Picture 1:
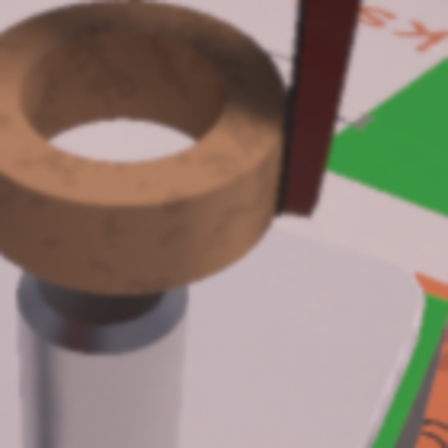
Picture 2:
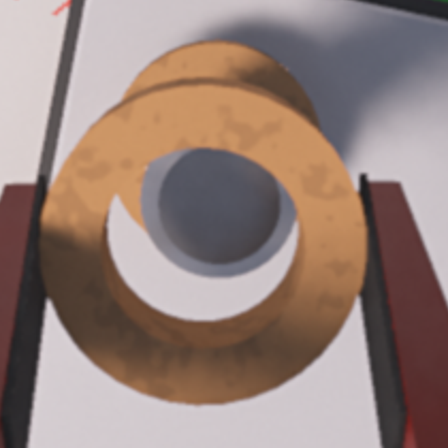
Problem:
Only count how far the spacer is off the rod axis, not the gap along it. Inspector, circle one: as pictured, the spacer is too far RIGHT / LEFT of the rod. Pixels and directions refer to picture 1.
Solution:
Right

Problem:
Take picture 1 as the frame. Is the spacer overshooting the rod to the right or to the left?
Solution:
right

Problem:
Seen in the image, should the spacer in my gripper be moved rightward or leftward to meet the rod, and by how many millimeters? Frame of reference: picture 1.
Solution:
Leftward, 1.8 mm
